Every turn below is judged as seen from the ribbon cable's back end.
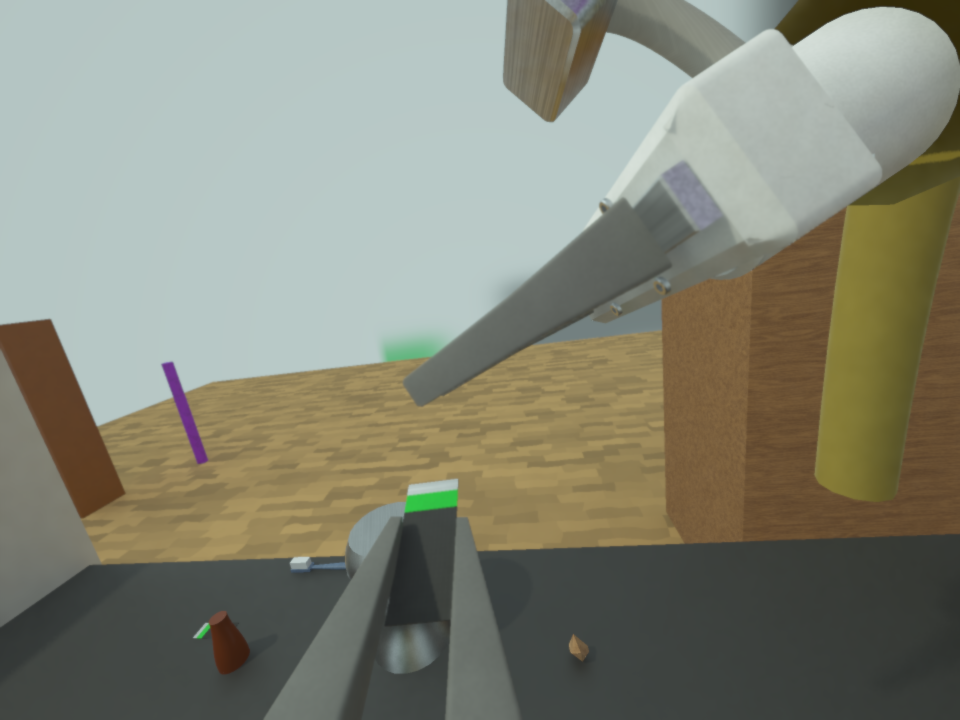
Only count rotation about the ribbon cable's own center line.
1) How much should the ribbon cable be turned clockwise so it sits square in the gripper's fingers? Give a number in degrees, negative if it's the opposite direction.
12
